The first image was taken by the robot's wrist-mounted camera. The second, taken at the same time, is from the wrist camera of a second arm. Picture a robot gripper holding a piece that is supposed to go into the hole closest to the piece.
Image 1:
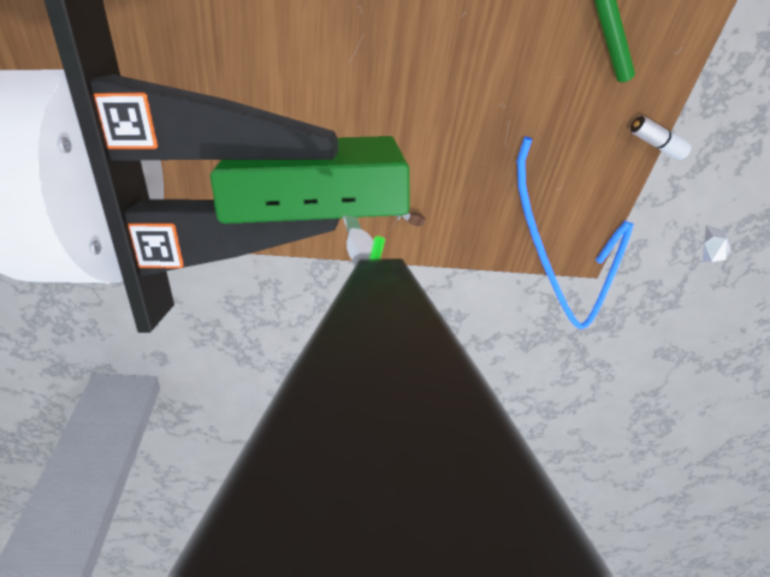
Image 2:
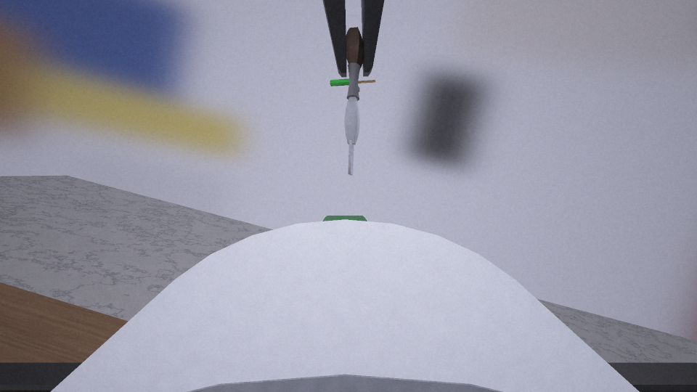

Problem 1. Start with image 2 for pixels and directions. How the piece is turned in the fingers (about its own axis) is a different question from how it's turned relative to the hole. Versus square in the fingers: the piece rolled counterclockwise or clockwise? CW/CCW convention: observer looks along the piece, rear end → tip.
Clockwise
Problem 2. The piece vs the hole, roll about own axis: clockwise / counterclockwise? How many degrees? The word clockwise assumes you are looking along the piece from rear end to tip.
14 degrees clockwise
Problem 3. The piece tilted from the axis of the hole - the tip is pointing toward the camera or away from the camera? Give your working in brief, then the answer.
Tip at x=350, y=174
50 mm back along its center line: x=354, y=47
If it were straight, that would be at x=350, y=41
The difference has a component of 5.2 px away from the camera
At about 1.01 px/mm, that's 5.2 / 1.01 = 5.1 mm
Its rear end leans asin(5.1 / 50) = 6° that way, so its tip points toward the camera
So: Toward
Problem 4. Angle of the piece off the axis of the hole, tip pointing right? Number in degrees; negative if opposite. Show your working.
Tip at x=350, y=174
50 mm back along its center line: x=354, y=47
If it were straight, that would be at x=350, y=41
The difference has a component of 4.3 px right
At about 2.6 px/mm, that's 4.3 / 2.6 = 1.7 mm
Its rear end leans asin(1.7 / 50) = 2° that way, so its tip points left
So: -2
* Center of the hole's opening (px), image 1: x=348, y=200
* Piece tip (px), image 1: x=349, y=217
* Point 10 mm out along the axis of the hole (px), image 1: x=349, y=210
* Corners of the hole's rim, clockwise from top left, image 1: x=341, y=198, x=355, y=197, x=355, y=202, x=341, y=202
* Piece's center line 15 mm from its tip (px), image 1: x=357, y=237
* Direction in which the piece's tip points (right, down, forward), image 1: [-0.19, -0.48, 0.85]
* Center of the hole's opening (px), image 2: x=351, y=220
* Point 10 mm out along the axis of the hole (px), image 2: x=351, y=194
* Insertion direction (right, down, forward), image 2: [0.00, 1.00, 0.04]
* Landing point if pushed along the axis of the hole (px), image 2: x=350, y=220
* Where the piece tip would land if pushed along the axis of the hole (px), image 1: x=348, y=199
